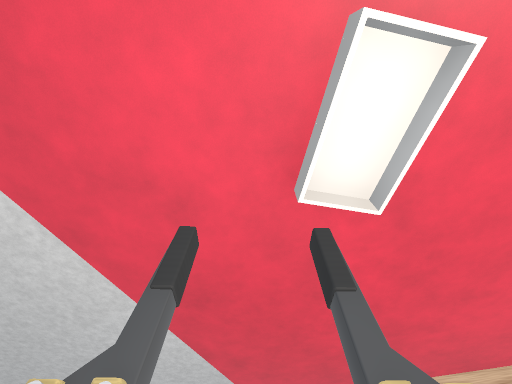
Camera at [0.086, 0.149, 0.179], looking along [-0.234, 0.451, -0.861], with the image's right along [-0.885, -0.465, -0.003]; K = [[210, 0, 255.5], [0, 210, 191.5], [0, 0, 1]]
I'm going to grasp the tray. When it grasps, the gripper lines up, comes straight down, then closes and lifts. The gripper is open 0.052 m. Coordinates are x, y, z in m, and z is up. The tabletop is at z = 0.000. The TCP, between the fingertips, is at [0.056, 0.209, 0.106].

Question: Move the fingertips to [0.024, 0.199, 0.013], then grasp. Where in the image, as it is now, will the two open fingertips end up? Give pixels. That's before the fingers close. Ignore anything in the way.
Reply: [263, 166] and [324, 167]

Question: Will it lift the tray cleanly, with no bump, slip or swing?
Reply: Yes.
